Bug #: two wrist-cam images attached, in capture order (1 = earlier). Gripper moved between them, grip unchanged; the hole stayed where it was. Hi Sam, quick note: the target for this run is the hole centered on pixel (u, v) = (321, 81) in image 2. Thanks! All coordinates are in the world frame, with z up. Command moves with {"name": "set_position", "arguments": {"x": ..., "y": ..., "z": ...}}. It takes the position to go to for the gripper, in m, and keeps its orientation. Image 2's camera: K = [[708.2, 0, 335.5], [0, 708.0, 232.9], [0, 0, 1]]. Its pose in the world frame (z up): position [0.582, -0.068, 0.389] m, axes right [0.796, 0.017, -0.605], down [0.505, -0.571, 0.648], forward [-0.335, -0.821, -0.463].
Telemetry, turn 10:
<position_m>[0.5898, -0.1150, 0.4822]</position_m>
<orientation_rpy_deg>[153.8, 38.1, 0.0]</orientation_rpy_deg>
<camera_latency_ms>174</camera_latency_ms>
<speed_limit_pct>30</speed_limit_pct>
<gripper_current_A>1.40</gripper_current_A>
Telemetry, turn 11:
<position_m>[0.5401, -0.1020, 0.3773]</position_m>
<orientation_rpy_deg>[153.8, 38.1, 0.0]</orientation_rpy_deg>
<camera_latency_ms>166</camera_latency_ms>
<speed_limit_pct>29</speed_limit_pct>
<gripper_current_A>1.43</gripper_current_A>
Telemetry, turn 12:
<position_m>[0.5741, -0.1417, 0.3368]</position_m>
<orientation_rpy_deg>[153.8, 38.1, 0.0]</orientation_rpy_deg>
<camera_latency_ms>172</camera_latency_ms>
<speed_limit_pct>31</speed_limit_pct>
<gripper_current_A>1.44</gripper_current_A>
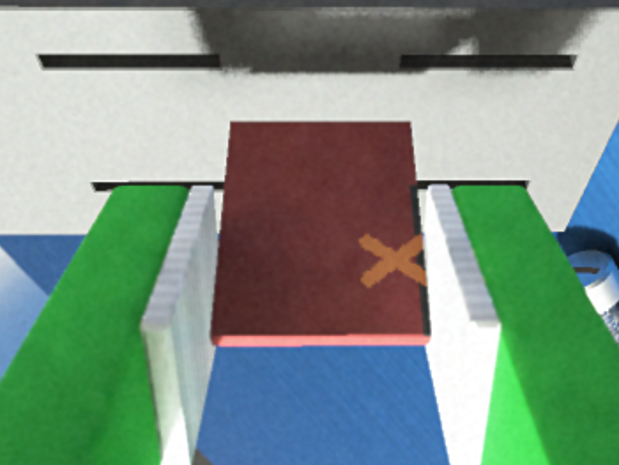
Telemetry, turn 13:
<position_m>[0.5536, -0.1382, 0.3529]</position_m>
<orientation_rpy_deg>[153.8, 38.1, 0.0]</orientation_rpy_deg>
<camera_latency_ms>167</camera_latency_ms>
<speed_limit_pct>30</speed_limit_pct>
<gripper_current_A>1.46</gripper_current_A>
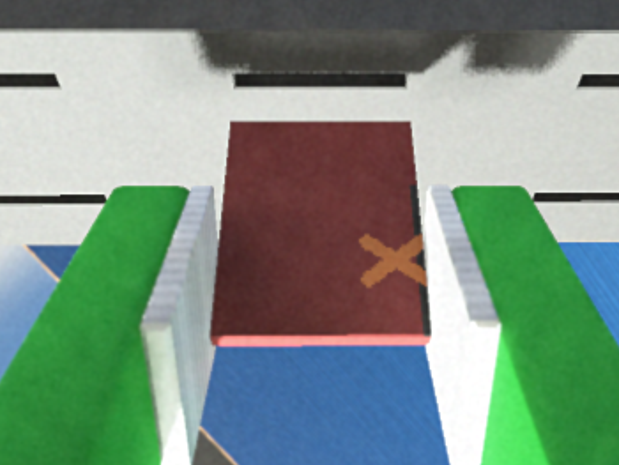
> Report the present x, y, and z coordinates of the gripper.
[0.5536, -0.1382, 0.3529]

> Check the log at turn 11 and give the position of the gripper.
[0.5401, -0.1020, 0.3773]

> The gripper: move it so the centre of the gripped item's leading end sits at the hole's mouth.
{"name": "set_position", "arguments": {"x": 0.5484, "y": -0.1383, "z": 0.3462}}

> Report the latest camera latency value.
167 ms
